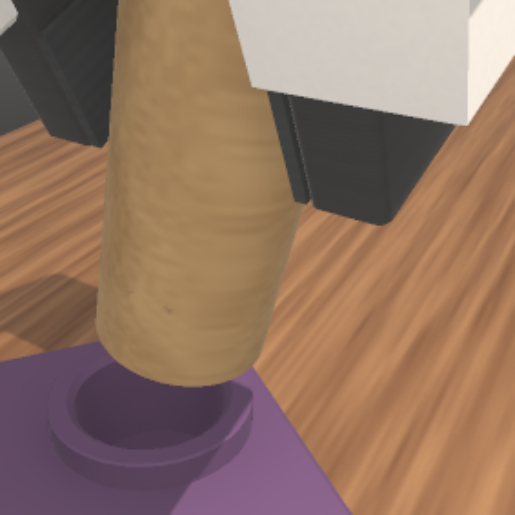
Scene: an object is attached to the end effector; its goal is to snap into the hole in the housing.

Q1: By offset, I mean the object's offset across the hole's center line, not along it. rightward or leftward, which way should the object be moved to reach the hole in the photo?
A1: leftward

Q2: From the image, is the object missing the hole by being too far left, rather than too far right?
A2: No

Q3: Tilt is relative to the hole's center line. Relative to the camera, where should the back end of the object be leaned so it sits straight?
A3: Away from the camera

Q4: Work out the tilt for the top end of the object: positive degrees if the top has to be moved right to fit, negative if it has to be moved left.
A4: -10°

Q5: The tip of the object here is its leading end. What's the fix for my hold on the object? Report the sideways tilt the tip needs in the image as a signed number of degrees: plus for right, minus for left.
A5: 10°

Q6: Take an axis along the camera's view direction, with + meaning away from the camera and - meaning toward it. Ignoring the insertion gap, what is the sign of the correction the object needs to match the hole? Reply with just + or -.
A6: +
